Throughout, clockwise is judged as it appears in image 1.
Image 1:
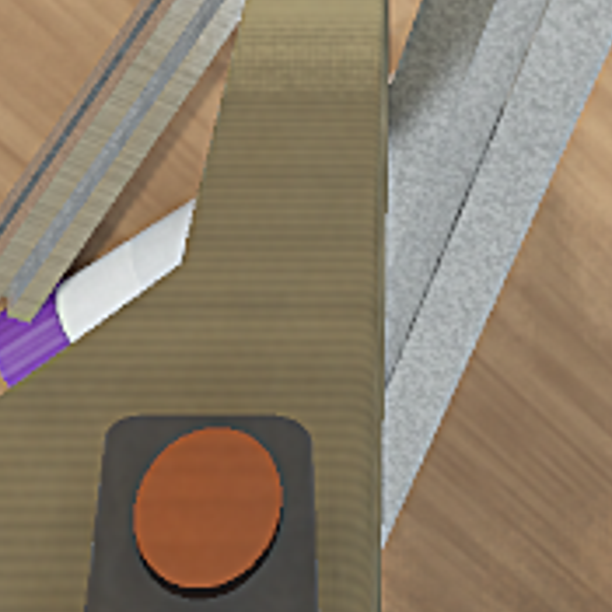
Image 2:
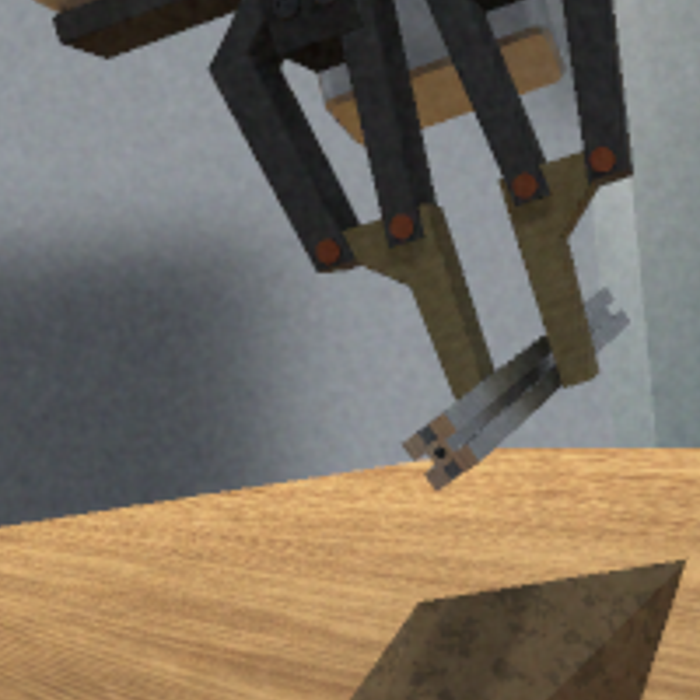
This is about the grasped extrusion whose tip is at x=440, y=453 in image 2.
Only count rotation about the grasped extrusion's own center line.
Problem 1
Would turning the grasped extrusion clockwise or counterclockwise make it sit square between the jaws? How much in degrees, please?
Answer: 19.1° counterclockwise
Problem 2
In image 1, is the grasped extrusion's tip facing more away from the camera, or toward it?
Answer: away
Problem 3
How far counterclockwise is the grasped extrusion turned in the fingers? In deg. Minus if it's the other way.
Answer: -19.1
